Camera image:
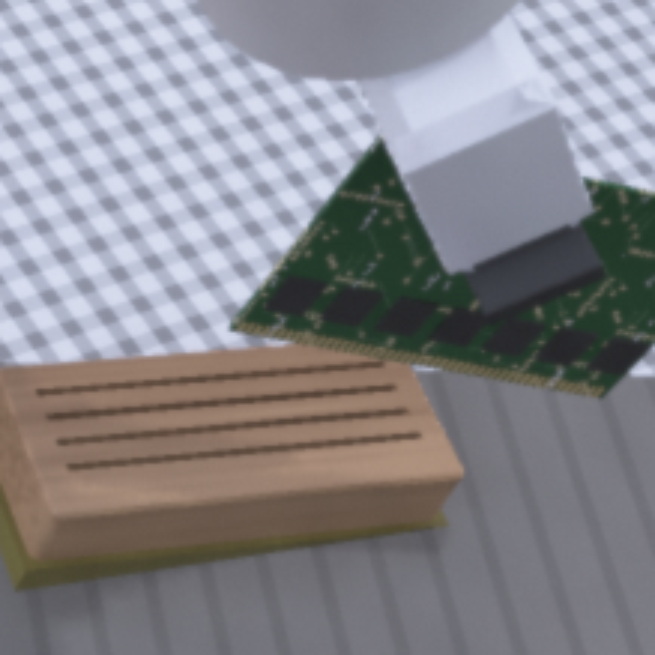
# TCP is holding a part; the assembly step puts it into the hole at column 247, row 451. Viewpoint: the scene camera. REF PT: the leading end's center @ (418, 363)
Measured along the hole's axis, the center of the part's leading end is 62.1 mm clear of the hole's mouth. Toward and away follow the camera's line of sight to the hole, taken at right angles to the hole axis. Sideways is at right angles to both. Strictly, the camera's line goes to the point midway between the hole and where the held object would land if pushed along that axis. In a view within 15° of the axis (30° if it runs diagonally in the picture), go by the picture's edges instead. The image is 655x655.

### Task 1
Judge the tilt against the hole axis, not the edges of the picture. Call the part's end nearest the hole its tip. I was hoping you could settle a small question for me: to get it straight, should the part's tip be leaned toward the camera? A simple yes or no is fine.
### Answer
No
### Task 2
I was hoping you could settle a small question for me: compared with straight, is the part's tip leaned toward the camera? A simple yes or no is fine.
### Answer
Yes
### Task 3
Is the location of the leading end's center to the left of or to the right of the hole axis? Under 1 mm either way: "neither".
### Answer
Right
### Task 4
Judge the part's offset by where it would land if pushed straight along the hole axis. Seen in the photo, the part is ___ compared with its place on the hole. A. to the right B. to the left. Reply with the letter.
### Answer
A
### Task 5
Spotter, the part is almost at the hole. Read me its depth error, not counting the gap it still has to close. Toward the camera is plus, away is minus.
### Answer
+7.2 mm
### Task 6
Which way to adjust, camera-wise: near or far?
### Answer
Far.
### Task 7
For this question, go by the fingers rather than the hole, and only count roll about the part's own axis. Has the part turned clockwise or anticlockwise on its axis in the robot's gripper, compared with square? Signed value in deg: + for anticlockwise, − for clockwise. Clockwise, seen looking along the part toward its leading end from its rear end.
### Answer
-10
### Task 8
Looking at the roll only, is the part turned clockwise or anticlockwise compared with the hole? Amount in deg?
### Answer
Clockwise, 10 degrees
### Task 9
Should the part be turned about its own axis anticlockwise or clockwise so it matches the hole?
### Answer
Anticlockwise
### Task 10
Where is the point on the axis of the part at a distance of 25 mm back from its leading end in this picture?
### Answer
(478, 295)
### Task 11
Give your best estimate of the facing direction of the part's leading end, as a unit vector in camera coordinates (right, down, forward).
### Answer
[-0.32, 0.63, 0.70]
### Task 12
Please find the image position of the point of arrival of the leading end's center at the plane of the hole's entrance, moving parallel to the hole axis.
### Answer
(317, 518)
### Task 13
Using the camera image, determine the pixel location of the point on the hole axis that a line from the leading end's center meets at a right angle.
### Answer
(342, 293)
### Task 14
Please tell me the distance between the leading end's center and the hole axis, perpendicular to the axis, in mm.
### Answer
23.8 mm
